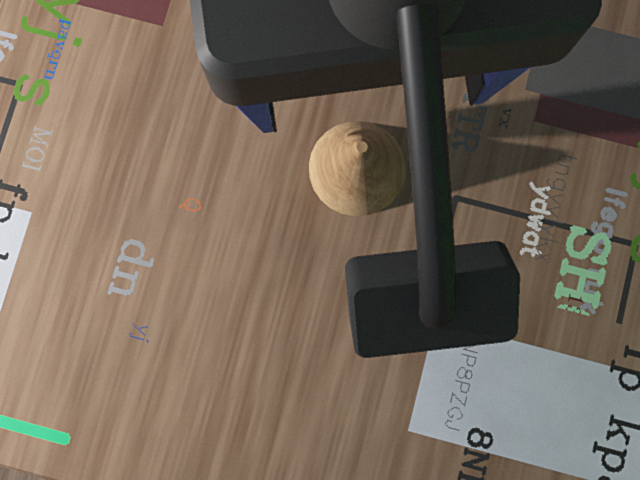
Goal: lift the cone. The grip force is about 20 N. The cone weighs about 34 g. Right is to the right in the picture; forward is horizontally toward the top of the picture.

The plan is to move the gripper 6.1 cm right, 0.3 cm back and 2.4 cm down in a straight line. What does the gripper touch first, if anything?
The cone
